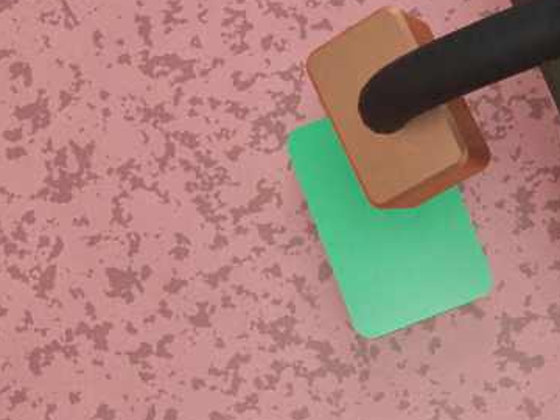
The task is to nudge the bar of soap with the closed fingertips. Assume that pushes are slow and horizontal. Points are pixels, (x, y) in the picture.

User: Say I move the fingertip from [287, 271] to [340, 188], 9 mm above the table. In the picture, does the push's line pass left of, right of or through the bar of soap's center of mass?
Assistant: Left of it

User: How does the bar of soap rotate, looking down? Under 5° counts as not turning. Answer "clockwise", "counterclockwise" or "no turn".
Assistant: clockwise
